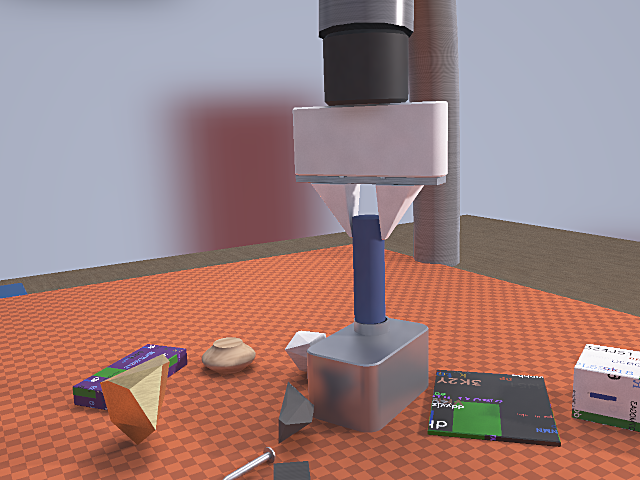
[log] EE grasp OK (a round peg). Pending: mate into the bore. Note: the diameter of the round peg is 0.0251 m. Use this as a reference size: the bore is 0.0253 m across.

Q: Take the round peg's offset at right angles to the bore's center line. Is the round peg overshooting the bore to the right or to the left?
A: left
